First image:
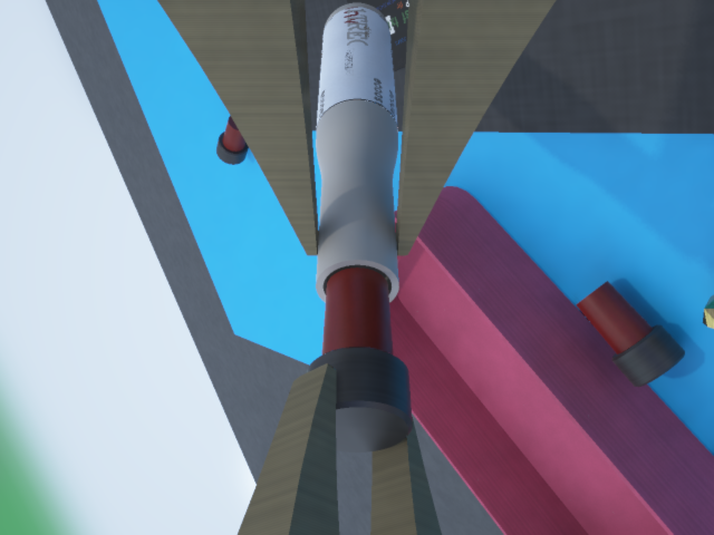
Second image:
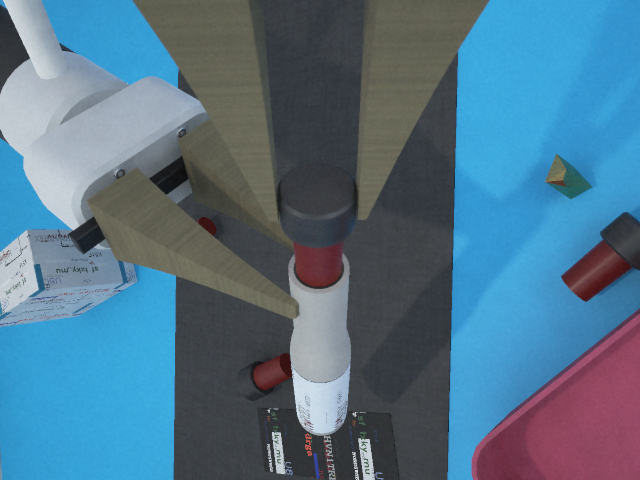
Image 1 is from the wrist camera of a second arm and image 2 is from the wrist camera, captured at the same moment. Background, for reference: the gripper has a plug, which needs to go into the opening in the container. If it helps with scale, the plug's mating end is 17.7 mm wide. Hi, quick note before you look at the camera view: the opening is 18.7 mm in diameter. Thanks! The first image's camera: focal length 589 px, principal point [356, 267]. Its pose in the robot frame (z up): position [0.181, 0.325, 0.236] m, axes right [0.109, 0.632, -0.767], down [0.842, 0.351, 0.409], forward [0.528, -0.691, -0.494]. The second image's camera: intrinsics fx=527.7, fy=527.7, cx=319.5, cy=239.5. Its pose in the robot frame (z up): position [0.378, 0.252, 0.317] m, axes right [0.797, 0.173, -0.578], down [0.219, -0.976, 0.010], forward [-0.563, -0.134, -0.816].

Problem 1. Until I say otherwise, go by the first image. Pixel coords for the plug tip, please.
[357, 287]

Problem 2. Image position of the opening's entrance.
[357, 287]

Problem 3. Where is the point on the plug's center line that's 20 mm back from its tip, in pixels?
[357, 350]

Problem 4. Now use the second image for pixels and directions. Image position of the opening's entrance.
[318, 268]

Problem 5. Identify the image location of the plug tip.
[318, 267]

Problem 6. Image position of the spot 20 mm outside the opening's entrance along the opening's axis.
[318, 233]

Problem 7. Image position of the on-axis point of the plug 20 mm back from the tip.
[318, 232]

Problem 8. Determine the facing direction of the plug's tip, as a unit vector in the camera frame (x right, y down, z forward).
[0.01, 0.63, 0.77]

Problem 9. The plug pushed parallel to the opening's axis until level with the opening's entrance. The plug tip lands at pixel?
[318, 268]

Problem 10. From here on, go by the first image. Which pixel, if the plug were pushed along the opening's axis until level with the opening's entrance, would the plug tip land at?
[357, 287]

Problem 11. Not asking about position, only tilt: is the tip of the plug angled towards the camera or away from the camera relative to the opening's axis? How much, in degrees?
0 degrees
